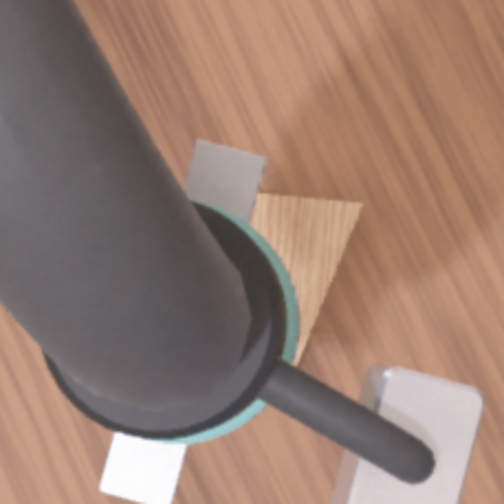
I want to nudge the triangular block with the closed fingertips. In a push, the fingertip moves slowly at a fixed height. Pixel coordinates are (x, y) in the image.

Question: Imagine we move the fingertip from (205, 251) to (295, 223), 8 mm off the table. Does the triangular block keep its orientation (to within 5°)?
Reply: No
